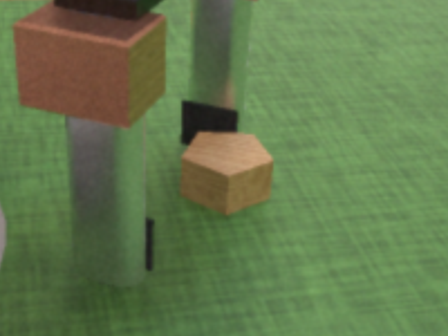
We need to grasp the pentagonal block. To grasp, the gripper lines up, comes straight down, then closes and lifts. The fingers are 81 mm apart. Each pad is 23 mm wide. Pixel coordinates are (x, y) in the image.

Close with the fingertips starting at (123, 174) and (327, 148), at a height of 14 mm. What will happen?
It's held firmly, and lifts cleanly.
